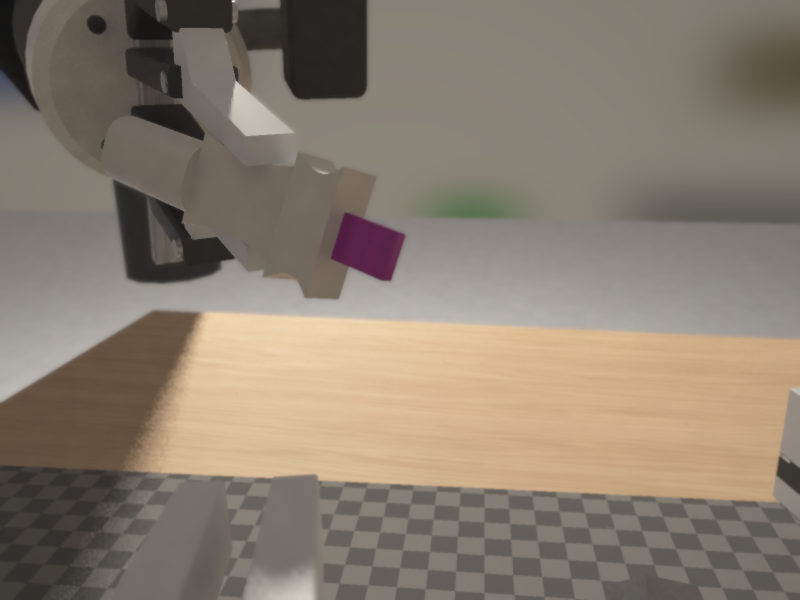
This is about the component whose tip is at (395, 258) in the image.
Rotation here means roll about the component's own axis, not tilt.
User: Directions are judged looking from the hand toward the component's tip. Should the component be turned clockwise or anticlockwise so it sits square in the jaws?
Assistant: Clockwise
